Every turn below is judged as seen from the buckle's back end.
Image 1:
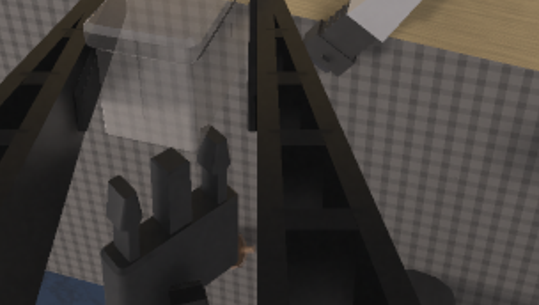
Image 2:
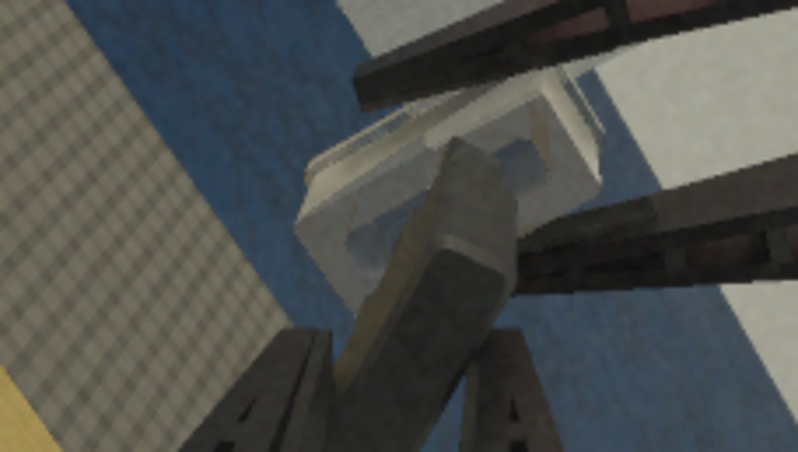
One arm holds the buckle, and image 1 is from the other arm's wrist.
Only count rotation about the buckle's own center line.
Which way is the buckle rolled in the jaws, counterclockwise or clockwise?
Clockwise
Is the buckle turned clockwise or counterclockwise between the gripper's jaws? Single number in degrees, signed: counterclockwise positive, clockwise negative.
-29
